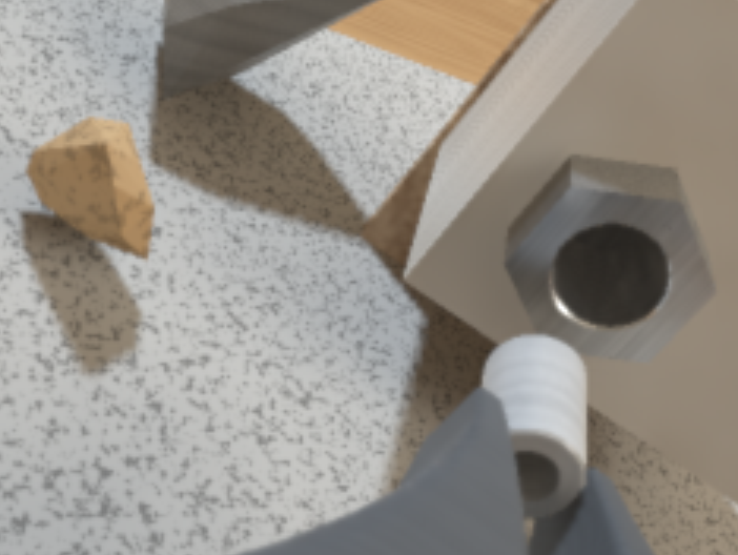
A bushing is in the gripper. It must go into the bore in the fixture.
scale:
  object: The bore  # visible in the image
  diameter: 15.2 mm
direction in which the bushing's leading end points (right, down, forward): [0.04, -0.46, 0.89]

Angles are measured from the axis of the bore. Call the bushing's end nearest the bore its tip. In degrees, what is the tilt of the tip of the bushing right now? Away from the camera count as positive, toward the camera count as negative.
-2°

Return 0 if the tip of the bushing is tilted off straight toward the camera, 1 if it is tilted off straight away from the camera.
0
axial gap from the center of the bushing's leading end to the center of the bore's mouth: 20 mm
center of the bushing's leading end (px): [535, 378]
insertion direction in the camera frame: [0.03, -0.42, 0.91]

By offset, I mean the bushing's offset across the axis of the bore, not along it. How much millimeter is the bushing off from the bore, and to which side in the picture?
9 mm to the left

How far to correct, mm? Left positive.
-9 mm
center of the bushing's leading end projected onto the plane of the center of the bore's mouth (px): [540, 289]
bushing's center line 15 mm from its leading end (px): [528, 465]
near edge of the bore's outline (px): [611, 225]
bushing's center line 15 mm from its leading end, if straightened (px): [529, 460]

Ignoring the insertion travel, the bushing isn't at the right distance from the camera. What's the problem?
It's too far from the camera.
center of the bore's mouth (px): [610, 278]
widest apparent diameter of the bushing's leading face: 103 px
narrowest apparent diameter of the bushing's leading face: 84 px
